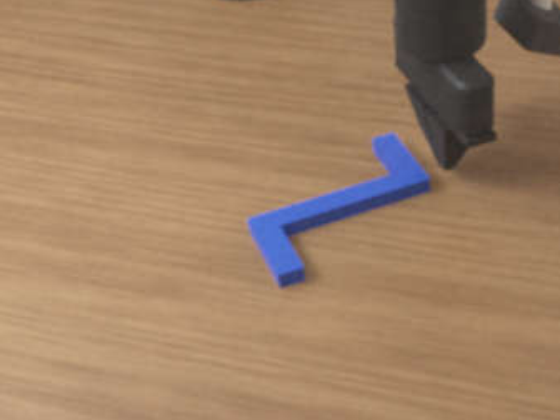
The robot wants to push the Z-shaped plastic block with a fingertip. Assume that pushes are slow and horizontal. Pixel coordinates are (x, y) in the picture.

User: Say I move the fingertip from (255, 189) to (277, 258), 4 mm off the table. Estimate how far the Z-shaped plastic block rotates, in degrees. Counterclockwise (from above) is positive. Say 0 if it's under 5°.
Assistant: 27
